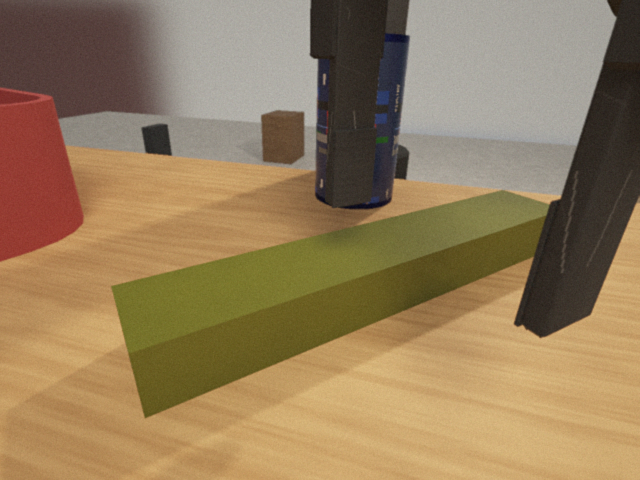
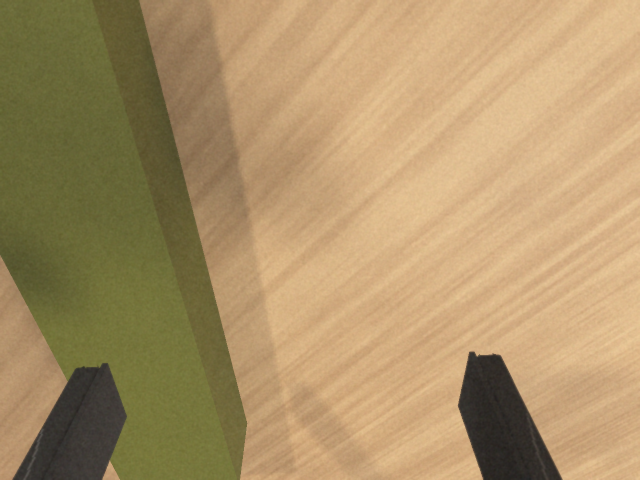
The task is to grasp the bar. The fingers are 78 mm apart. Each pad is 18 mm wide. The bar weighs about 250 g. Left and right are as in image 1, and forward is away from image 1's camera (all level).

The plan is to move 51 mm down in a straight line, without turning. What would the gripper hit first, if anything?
The bar
